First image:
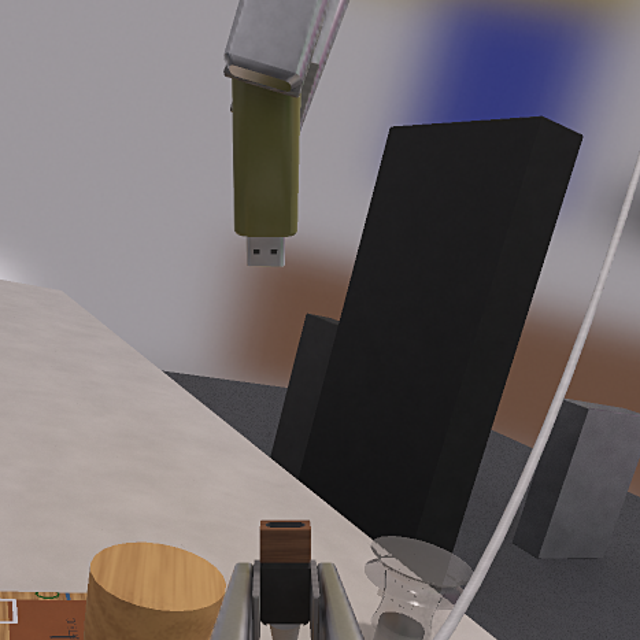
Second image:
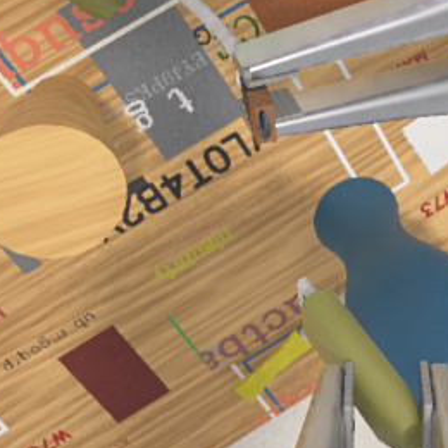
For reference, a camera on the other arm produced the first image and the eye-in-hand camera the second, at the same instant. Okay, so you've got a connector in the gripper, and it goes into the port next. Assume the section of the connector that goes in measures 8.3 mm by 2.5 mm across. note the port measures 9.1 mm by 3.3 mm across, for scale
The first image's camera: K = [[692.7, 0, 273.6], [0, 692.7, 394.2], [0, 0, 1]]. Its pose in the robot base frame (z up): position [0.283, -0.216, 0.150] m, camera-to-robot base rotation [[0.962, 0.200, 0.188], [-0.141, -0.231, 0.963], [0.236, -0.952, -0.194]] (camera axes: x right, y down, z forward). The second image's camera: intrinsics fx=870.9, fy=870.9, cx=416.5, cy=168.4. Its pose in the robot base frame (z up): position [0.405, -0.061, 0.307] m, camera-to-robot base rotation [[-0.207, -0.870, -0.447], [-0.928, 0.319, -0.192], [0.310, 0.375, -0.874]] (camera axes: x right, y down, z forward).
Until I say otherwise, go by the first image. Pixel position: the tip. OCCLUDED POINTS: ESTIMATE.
(265, 265)

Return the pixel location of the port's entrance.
(285, 524)

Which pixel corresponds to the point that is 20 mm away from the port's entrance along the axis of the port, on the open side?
(285, 440)

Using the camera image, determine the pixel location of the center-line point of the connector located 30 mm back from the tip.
(266, 116)

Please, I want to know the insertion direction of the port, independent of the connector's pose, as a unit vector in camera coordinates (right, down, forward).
[0.00, 0.98, 0.19]

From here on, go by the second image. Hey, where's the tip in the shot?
(303, 291)

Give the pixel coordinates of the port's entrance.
(264, 124)

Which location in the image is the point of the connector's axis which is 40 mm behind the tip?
(400, 423)

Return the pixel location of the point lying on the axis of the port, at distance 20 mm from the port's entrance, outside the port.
(279, 169)

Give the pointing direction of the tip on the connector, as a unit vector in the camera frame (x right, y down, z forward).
[-0.54, -0.51, 0.67]

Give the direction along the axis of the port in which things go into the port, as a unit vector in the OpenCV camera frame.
[-0.31, -0.58, 0.75]

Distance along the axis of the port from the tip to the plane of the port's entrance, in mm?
58.3 mm

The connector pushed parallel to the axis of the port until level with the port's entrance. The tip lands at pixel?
(256, 140)

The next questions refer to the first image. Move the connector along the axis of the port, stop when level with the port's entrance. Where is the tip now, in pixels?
(266, 520)

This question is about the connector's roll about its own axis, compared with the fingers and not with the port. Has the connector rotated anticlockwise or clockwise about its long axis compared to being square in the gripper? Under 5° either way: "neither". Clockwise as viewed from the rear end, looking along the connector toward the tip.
neither

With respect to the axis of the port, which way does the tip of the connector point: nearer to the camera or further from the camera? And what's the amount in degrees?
further, 14°

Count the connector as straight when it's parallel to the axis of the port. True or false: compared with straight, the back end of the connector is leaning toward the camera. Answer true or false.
true

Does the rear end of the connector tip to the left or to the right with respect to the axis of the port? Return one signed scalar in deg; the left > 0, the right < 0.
-1

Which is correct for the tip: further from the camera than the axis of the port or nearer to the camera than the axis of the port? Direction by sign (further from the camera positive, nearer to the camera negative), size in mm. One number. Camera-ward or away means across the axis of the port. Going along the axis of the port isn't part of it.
2.5

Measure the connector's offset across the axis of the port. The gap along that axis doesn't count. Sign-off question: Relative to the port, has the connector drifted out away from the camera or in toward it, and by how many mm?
Out away from the camera, 2.5 mm
